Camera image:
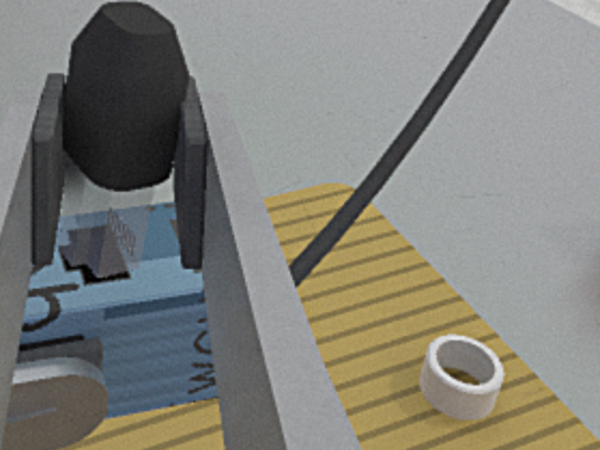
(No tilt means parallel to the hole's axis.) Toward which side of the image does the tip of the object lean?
Left
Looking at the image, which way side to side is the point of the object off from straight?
Left
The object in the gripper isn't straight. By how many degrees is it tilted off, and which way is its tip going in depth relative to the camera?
7°, tip toward the camera
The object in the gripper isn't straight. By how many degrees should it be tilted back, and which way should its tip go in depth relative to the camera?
7°, tip away from the camera
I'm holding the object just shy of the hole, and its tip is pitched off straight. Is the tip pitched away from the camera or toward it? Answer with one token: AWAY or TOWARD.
TOWARD
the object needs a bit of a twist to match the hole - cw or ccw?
cw
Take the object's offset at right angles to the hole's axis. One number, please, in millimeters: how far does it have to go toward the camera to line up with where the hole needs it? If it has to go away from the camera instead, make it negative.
-11.9 mm
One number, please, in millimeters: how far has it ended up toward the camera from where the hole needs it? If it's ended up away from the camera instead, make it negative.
+11.9 mm
